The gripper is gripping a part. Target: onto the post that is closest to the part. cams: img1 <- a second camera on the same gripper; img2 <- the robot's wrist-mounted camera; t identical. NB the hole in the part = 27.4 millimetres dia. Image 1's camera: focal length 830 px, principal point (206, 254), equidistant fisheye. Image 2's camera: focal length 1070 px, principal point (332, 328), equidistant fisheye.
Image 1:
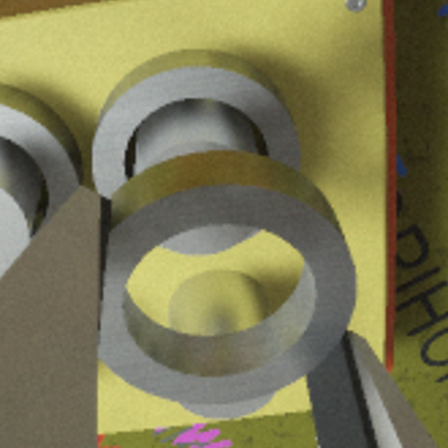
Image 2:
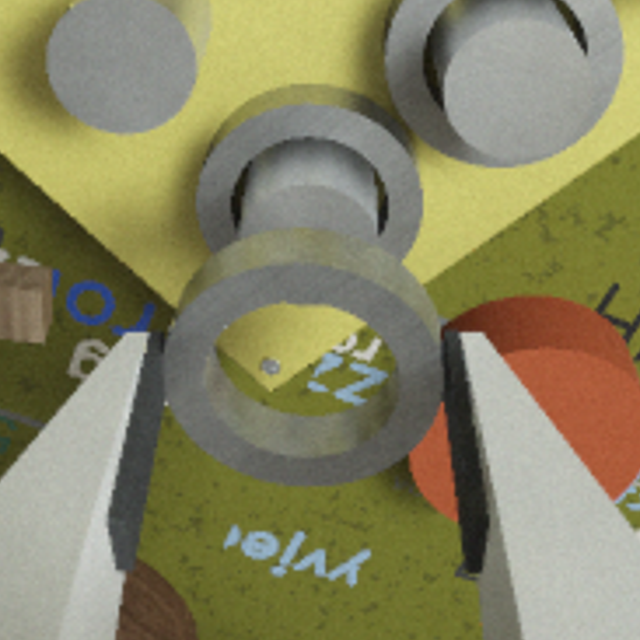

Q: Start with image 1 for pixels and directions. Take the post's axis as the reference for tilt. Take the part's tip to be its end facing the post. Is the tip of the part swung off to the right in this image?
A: No.
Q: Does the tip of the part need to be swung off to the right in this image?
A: Yes.
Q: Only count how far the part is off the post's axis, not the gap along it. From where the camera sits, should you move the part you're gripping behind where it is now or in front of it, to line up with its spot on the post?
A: Behind
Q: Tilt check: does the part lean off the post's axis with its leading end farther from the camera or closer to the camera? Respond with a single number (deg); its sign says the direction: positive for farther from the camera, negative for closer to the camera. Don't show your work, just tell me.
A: -2
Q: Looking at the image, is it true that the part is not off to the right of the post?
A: No
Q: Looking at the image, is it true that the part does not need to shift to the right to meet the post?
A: Yes
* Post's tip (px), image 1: (199, 200)
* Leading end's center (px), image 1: (214, 266)
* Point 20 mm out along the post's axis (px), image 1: (203, 267)
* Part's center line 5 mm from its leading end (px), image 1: (217, 286)
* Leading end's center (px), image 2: (306, 344)
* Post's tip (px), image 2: (308, 247)
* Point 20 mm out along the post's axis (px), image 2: (305, 316)
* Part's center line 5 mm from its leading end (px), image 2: (304, 364)
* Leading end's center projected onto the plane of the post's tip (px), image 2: (309, 261)
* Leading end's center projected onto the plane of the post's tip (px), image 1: (207, 189)
